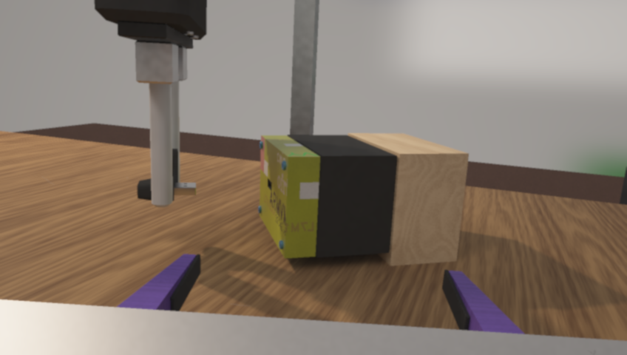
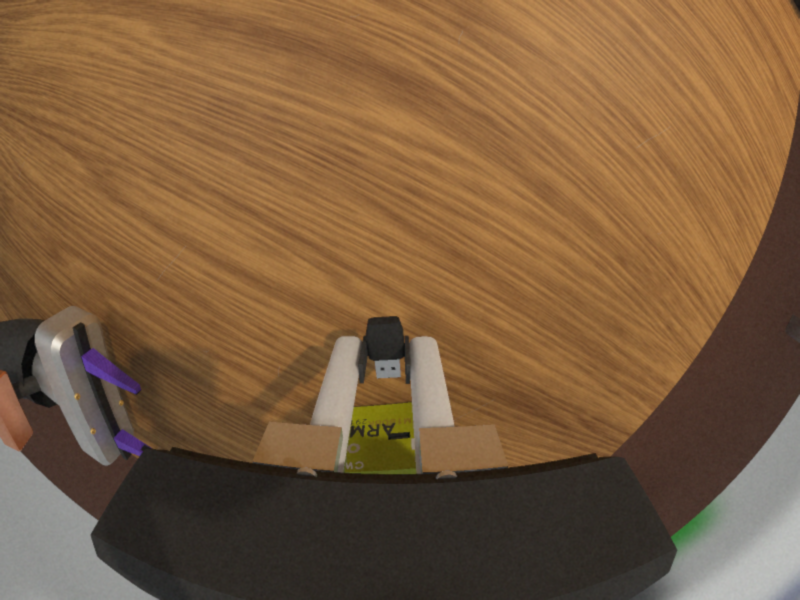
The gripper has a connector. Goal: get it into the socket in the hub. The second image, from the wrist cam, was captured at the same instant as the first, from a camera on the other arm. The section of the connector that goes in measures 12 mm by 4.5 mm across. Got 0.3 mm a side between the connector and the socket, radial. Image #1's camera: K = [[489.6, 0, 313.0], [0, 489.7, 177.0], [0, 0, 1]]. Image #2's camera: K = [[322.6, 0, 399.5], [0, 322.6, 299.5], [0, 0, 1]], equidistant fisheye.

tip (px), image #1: (195, 188)
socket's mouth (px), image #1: (269, 184)
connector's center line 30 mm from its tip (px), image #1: (140, 189)
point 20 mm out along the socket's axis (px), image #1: (235, 185)
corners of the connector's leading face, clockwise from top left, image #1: (195, 182), (195, 189), (195, 195), (195, 187)
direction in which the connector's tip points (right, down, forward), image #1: [0.97, -0.01, 0.23]
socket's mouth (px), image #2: (399, 435)
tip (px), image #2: (388, 375)
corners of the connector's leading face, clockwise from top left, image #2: (377, 373), (400, 372), (400, 377), (376, 378)
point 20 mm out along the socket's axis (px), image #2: (394, 410)
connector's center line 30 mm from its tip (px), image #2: (383, 321)
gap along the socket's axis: 42.6 mm
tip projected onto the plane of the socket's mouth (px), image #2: (399, 433)
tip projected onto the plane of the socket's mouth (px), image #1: (269, 187)

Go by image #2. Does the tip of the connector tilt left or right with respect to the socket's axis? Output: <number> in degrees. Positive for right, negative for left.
-3.0

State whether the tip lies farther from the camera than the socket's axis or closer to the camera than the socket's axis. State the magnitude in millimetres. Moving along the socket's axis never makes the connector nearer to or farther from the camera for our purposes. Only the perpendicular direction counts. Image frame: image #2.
farther, 1.6 mm

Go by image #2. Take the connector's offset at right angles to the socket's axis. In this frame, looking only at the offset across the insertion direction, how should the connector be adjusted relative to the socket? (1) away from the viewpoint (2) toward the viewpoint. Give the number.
2

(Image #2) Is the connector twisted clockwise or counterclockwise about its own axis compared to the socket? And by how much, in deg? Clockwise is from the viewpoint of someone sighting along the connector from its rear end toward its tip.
0.0°

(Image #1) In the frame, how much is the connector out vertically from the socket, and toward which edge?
1.5 mm, toward the bottom edge

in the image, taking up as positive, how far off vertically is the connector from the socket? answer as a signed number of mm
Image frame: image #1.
-1.5 mm
